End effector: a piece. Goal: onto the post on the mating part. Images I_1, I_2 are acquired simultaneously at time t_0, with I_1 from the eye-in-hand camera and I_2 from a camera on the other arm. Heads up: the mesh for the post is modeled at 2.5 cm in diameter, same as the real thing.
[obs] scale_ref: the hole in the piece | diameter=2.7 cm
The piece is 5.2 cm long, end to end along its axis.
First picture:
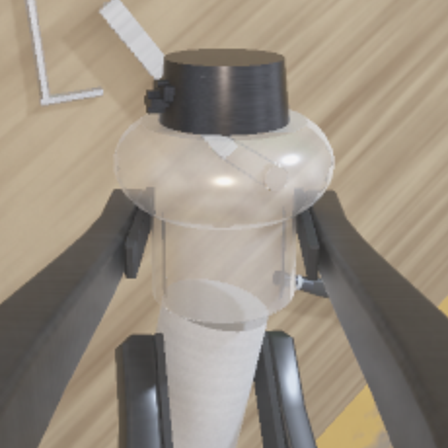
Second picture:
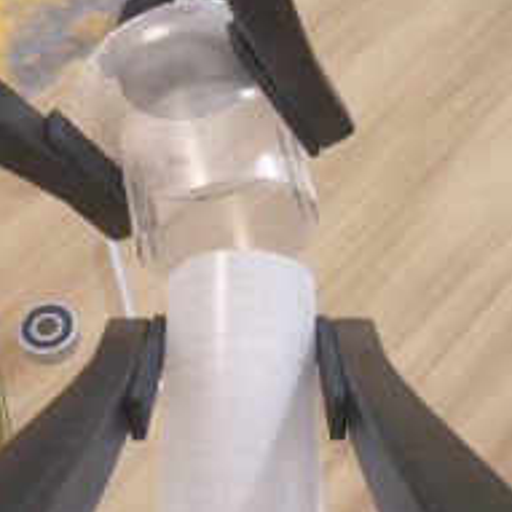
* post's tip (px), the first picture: [216, 303]
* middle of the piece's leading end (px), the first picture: [223, 287]
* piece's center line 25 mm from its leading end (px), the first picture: [223, 181]
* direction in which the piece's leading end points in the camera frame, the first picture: [-0.01, 0.97, 0.23]
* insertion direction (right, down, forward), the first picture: [-0.21, 0.96, 0.18]
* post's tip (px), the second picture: [241, 286]
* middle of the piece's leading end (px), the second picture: [229, 236]
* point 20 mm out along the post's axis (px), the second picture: [241, 189]
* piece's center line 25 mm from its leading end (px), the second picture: [203, 126]
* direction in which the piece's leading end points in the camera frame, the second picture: [0.21, 0.81, -0.56]
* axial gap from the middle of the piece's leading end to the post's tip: 6.8 mm
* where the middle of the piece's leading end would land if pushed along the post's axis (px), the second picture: [228, 271]
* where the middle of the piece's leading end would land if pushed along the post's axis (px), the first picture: [217, 314]
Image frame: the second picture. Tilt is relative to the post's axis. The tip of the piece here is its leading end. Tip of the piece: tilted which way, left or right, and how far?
12° to the right
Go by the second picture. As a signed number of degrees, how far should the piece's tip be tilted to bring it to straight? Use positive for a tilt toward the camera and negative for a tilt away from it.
-3°
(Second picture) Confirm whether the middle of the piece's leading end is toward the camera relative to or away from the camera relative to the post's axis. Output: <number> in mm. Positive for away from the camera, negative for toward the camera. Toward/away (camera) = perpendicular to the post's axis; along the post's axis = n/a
-5.2
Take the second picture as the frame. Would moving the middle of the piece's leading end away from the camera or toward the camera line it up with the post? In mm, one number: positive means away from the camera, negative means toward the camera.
+5.2
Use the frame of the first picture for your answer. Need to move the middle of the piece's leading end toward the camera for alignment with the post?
no
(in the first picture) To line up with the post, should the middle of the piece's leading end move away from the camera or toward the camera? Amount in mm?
5.5 mm away
